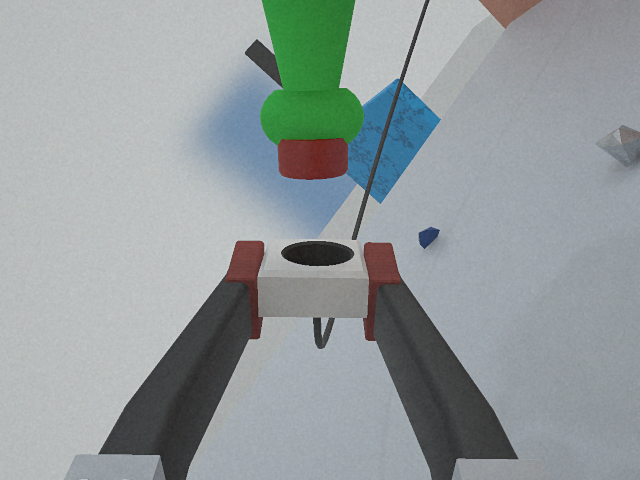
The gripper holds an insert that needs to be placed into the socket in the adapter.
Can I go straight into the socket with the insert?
No. Swing the insert's tail end 2° right, pivoting on its tip. Shift the insert 0.18 cm right and 0.10 cm toward the camera. Then guide it straight in.
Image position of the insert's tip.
[313, 172]
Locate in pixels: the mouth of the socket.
[317, 252]
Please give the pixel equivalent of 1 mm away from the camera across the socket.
1.0
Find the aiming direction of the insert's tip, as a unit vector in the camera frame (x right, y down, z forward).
[0.02, 0.94, 0.34]
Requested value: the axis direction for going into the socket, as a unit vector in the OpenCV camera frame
[-0.01, 0.95, 0.32]
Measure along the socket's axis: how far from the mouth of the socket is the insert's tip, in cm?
2.85 cm
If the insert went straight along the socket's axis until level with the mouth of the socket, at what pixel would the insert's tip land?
[312, 251]
